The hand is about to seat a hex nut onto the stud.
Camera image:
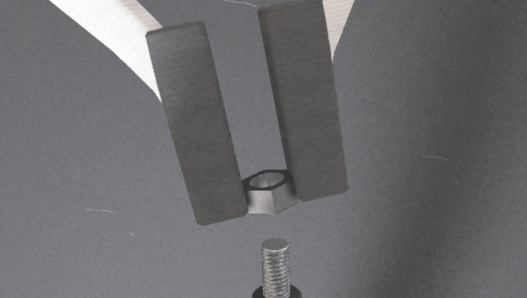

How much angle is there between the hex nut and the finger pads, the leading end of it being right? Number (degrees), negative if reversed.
0

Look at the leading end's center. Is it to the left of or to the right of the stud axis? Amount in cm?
0.04 cm left

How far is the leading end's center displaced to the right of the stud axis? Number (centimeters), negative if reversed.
-0.04

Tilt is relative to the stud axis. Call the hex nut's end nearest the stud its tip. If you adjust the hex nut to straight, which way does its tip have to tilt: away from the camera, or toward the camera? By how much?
Toward the camera, 4 degrees

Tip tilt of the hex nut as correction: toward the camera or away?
As correction, the tip should be tilted 4° toward the camera.

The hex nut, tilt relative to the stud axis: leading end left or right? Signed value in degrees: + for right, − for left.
9

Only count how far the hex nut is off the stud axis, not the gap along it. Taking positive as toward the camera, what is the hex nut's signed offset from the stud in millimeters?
+1.6 mm
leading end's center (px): [271, 203]
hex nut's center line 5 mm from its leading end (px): [267, 180]
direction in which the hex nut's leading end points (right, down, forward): [0.18, 0.91, 0.38]
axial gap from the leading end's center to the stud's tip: 0.98 cm
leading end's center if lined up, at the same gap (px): [273, 200]
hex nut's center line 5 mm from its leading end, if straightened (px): [271, 179]
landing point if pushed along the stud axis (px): [273, 247]
